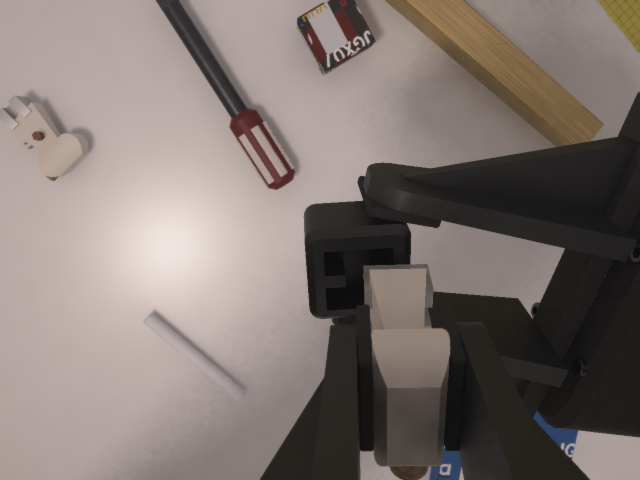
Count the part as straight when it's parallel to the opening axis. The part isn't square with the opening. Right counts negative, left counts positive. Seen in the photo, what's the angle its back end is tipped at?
5°

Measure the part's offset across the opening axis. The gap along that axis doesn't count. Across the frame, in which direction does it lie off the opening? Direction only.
right

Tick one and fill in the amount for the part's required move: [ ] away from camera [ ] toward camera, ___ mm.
Toward camera, 3.8 mm
